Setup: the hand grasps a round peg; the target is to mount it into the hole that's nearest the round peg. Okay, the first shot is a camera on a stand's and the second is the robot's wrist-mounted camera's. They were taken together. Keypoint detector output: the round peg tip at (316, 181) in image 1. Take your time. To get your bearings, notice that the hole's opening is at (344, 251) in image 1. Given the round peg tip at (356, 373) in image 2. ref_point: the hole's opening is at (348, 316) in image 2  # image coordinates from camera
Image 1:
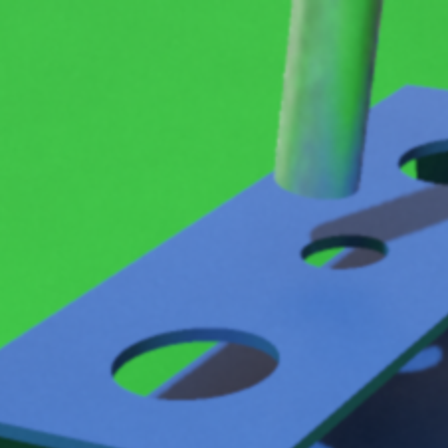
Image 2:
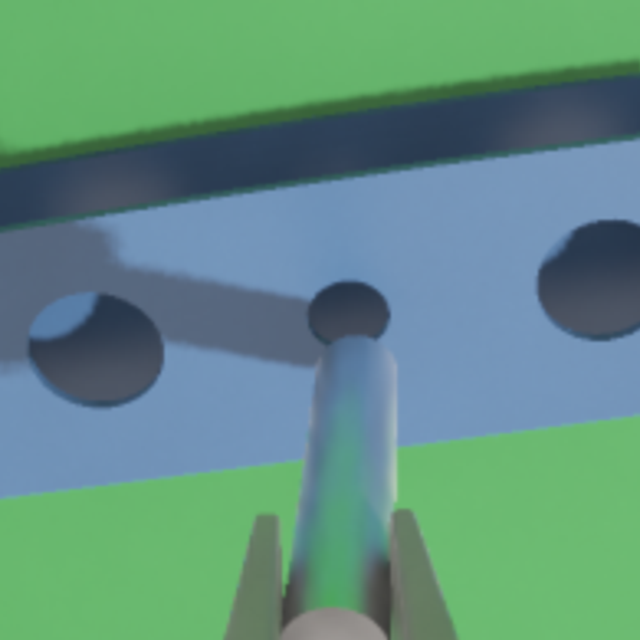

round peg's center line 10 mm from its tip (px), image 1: (326, 97)
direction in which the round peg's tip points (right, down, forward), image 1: [-0.15, 0.85, 0.50]
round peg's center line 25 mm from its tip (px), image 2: (348, 476)
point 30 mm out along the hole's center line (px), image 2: (357, 468)
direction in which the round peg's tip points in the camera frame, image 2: [0.11, -0.46, 0.88]
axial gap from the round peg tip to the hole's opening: 0.0081 m
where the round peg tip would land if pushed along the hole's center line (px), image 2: (354, 335)
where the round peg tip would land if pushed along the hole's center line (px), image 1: (321, 249)

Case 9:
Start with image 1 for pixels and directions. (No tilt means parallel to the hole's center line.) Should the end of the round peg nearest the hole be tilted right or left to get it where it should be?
right

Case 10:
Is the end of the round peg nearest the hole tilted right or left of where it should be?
left

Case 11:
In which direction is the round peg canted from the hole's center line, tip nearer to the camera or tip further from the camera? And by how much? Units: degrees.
3° further

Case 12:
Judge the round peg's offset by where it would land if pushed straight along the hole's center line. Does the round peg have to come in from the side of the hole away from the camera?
Yes

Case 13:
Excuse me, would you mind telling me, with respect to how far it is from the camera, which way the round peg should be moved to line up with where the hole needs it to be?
Nearer the camera

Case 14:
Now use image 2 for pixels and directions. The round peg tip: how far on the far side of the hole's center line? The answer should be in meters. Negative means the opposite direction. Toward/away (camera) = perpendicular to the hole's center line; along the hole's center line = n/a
+0.0028

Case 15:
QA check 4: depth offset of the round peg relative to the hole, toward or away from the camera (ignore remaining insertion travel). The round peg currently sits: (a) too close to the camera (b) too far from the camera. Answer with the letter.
b
